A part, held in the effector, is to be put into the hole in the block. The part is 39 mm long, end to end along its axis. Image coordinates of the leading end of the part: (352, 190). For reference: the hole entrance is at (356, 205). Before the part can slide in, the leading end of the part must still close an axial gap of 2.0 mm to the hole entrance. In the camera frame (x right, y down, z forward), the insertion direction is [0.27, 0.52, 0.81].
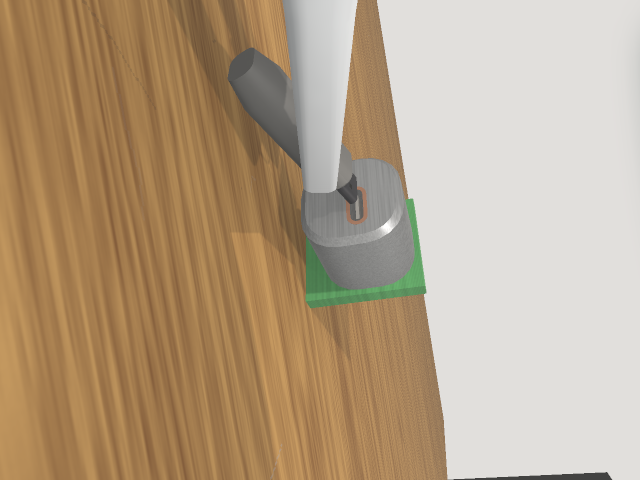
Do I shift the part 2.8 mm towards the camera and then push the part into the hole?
No. Swing the part's back end 16° right and 7° towards the camera, pivoting on its tip. Then make that move, and guide it straight in.
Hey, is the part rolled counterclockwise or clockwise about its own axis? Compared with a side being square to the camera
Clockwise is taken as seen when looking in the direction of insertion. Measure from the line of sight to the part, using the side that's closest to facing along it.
Clockwise
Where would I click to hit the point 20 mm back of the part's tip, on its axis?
(303, 134)
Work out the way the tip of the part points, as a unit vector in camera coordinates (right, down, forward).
[0.54, 0.49, 0.68]
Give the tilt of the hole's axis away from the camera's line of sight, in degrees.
38
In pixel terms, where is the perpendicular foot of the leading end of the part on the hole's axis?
(354, 199)
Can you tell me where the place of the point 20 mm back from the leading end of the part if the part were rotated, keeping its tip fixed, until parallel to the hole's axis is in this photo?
(330, 129)
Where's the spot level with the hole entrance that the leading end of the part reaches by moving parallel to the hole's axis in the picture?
(354, 195)
